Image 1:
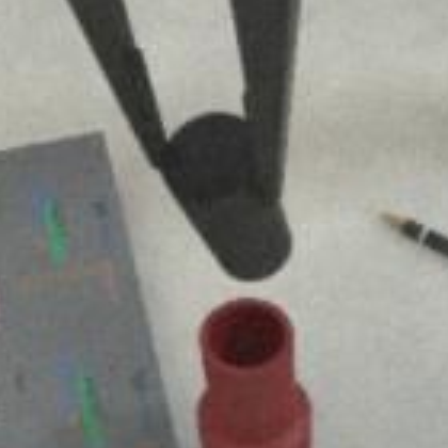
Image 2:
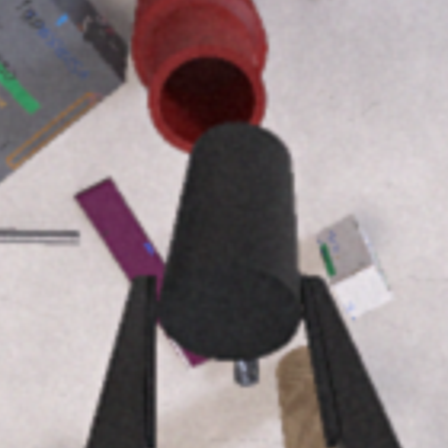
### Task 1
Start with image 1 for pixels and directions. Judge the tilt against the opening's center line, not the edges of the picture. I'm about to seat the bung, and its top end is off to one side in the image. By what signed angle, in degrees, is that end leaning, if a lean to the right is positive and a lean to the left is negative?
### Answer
-13°
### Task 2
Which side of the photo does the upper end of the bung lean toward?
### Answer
The left.
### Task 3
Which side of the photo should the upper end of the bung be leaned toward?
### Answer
The right.
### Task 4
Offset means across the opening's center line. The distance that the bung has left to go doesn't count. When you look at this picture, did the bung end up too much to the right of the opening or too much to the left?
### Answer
right
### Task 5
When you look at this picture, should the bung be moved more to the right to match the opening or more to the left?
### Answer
left
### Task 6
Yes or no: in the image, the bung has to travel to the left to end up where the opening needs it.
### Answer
Yes
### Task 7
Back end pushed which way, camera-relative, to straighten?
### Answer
Away from the camera.
